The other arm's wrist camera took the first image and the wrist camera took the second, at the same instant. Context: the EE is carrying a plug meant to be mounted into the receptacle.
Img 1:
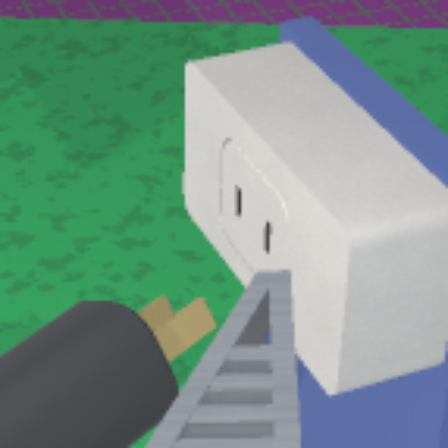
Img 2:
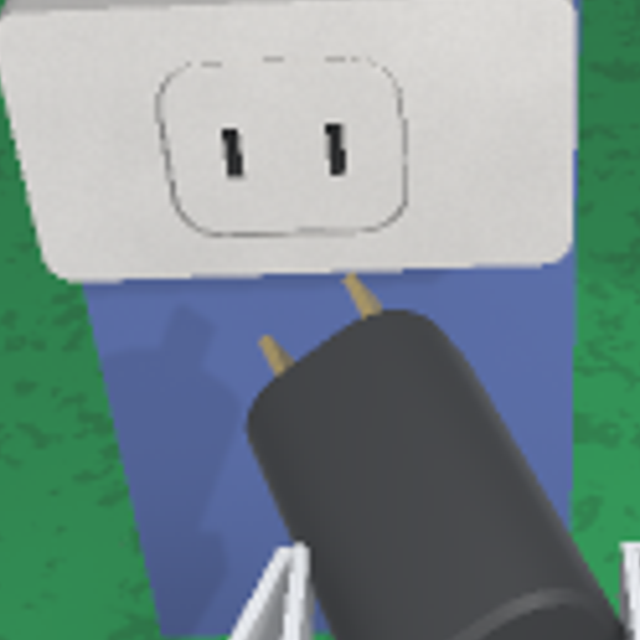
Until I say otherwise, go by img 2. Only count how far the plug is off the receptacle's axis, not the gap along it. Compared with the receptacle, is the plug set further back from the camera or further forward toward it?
Further back

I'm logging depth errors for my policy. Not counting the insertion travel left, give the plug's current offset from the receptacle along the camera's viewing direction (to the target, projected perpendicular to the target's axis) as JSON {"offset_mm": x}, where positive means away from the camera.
{"offset_mm": 14}

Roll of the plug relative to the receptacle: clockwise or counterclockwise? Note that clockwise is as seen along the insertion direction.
Counterclockwise

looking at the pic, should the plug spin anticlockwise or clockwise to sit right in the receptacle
clockwise

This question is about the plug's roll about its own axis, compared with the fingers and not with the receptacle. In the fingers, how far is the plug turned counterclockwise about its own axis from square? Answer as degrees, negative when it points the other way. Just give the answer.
+28

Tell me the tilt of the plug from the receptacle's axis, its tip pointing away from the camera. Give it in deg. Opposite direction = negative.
-3

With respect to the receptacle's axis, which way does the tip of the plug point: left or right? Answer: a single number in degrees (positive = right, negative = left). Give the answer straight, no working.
-22

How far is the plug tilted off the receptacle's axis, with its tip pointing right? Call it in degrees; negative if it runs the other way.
-22

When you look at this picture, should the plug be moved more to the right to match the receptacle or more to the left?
left
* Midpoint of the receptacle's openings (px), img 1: [252, 219]
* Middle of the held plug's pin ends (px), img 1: [189, 309]
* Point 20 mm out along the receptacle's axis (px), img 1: [155, 242]
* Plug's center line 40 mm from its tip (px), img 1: [30, 426]
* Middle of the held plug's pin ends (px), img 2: [317, 318]
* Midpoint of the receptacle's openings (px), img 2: [284, 151]
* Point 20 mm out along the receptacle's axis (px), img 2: [272, 239]
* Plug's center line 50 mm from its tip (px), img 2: [470, 617]
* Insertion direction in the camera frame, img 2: [0.00, -0.68, 0.74]
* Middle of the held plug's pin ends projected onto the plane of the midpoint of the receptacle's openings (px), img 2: [323, 254]
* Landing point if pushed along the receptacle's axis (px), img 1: [257, 292]
